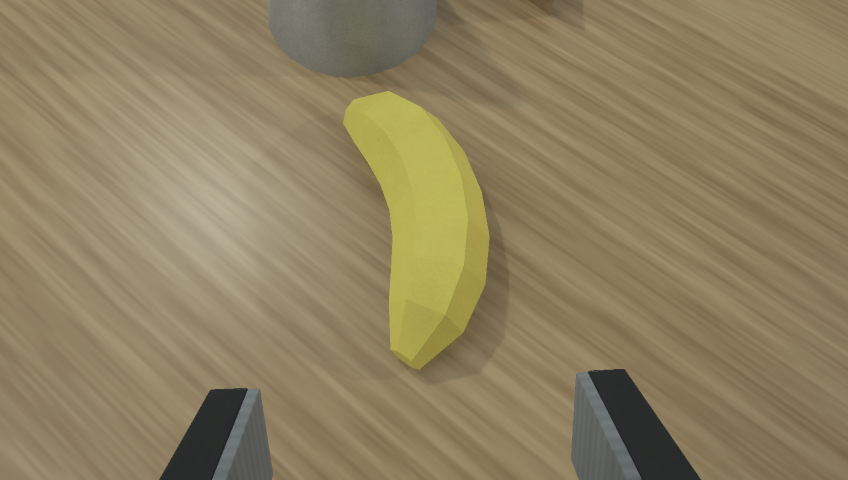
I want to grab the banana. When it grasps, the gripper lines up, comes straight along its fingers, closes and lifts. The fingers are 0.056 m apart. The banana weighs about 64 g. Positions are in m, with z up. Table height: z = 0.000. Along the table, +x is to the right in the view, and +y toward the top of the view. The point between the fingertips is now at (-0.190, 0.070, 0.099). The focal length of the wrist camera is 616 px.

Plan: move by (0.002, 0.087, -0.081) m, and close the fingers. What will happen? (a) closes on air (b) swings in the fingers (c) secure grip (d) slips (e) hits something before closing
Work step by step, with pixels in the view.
Open fingertips: (351, 209) and (506, 202)
Their height above the table: 0.017 m
Way in: clear.
The fingers overlap it by 0.026 m from their tips.
Width at the pads: 0.034 m
Once gripped, the pads press on it head-on.
Weight: about 64 g
Center of mass: (422, 204)
The pads can hold that.
Answer: c

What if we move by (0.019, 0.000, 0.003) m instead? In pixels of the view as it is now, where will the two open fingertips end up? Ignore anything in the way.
(369, 429) and (680, 413)

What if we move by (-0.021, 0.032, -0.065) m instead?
(258, 346) and (444, 337)

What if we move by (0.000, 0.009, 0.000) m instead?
(272, 379) and (567, 365)

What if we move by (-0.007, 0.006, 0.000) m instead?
(235, 399) and (534, 384)

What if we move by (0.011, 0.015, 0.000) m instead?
(332, 350) and (621, 335)

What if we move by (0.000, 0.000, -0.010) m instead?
(279, 438) and (561, 423)

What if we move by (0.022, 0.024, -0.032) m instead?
(397, 345) and (624, 334)
